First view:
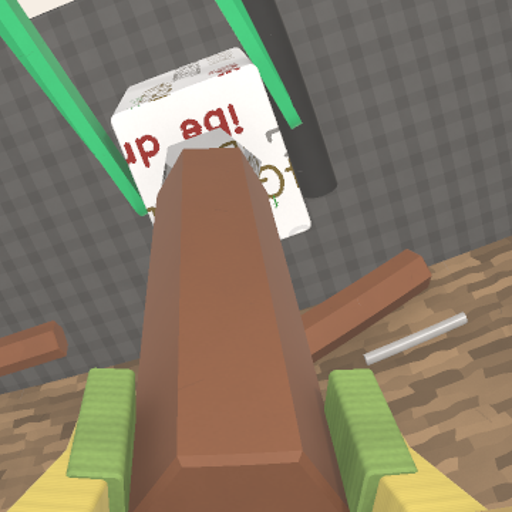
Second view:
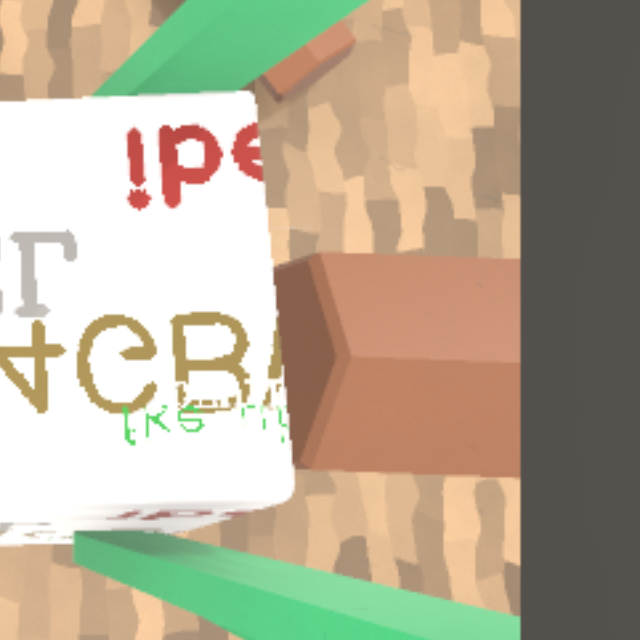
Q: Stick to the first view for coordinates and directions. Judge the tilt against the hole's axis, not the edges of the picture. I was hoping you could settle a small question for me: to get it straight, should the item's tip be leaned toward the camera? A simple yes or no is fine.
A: No

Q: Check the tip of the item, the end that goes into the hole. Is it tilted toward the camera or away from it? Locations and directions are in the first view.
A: Toward the camera

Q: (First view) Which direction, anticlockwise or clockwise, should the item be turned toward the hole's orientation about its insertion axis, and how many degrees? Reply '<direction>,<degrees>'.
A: anticlockwise,19
